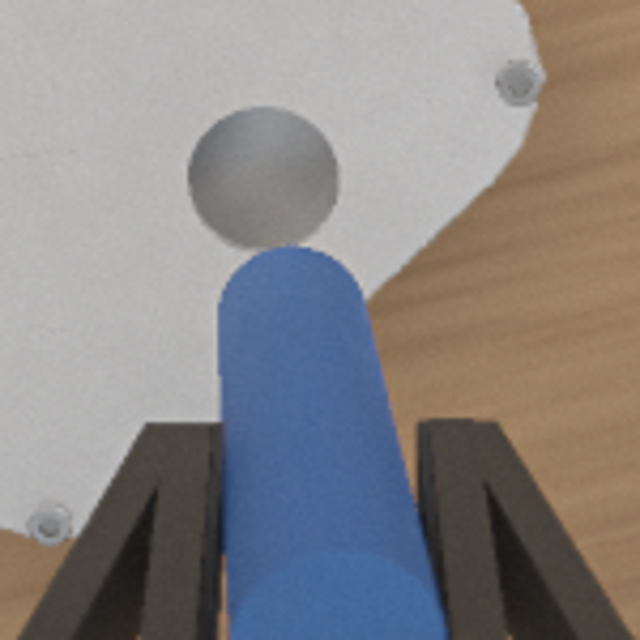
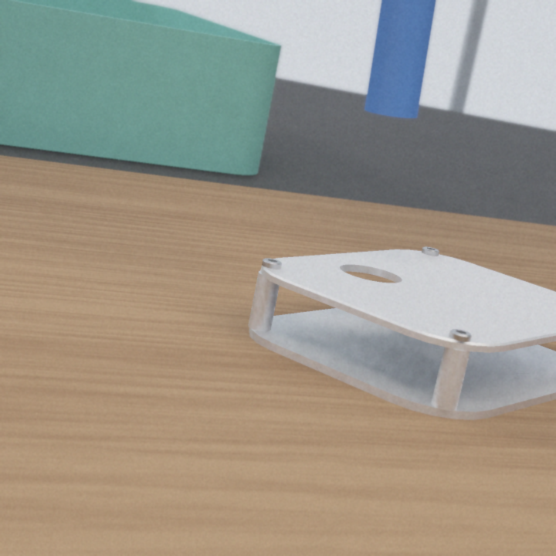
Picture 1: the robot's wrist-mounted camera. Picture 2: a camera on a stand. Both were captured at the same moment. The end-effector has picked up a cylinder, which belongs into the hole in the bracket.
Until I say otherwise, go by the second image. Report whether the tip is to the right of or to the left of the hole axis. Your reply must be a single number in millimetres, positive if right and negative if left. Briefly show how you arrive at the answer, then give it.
Tip at [390, 113], hole at [370, 273]
Gap along the axis ≈ 35.8 mm
Pushed straight in, it lands at [357, 270]
Its miss has a component of 13.7 px left
Scale that way ≈ 4.47 px/mm
Offset = 13.7 / 4.47 = 3.1 mm
=> -3.1
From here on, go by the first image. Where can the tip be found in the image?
[291, 317]
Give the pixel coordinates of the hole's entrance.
[263, 181]
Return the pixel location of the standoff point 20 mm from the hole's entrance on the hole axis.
[258, 244]
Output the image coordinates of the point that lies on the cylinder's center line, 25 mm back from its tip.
[308, 439]
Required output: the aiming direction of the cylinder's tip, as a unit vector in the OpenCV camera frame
[-0.05, -0.24, 0.97]
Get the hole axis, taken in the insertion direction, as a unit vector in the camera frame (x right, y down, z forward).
[0.00, -0.24, 0.97]
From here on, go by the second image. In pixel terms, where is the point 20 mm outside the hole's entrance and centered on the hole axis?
[389, 186]
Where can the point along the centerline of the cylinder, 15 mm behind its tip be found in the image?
[401, 44]
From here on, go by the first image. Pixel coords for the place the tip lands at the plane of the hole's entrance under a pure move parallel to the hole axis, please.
[294, 191]
